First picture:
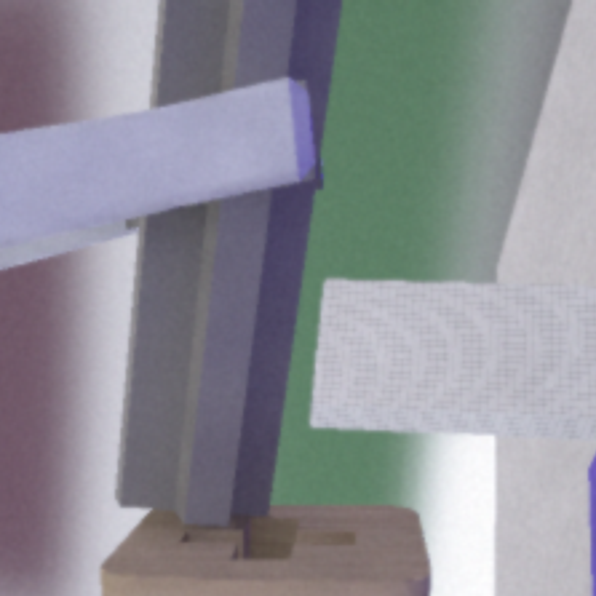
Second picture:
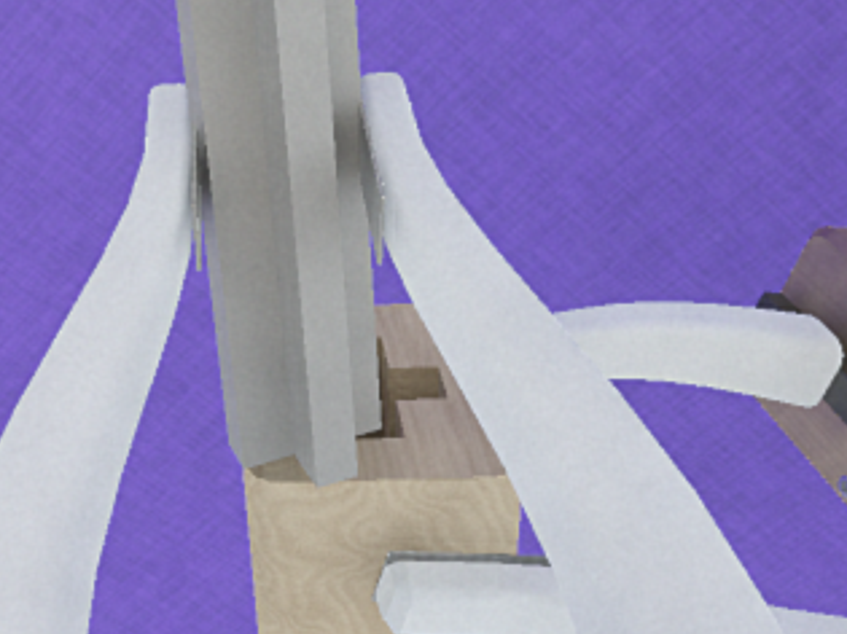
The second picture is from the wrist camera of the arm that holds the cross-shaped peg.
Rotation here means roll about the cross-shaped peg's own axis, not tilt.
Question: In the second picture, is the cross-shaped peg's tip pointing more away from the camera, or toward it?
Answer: Away
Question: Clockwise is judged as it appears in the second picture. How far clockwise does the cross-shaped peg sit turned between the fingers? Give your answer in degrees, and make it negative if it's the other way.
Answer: -20
